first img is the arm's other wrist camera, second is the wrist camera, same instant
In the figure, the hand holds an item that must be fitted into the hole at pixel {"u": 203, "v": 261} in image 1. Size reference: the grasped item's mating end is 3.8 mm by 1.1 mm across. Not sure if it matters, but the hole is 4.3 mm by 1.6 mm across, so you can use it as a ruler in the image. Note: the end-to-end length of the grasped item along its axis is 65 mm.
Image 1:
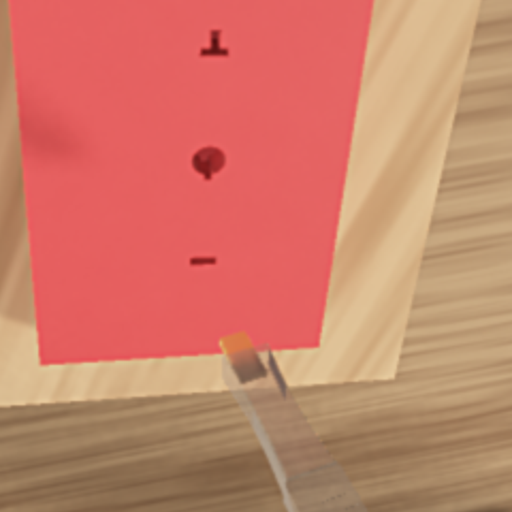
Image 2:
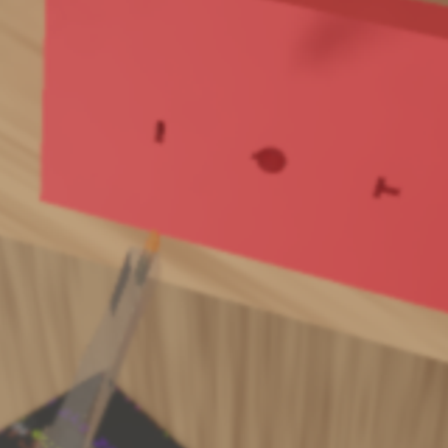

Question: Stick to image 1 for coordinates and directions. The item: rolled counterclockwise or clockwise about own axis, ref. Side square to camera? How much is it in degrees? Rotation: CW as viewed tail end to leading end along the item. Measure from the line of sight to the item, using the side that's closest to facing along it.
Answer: Can't tell exactly from this view: somewhere between 30° clockwise and 2° clockwise. I'd look again from closer, or from another side.
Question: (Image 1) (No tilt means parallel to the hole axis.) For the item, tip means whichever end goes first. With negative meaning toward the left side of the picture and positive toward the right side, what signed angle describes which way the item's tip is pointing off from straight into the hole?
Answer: -13°
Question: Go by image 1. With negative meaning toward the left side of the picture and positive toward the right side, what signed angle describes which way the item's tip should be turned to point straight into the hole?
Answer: +13°
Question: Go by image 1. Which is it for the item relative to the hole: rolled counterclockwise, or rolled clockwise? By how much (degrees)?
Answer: Can't tell exactly from this view: probably between 2° clockwise and 26° counterclockwise. I'd look again from closer, or from another side.
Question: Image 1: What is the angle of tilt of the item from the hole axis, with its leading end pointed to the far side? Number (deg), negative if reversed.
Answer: -3
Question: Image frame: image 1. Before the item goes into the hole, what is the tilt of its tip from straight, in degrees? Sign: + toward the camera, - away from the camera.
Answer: +3°
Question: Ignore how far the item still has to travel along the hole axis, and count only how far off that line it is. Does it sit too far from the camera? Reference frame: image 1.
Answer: No.
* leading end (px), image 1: (231, 337)
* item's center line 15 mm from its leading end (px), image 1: (275, 417)
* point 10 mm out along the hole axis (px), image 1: (211, 304)
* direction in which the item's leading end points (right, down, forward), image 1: [-0.39, -0.64, 0.66]
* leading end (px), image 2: (155, 237)
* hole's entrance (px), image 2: (159, 132)
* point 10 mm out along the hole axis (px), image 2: (140, 167)
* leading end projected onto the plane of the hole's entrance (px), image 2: (202, 145)
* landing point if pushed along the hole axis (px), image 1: (208, 223)
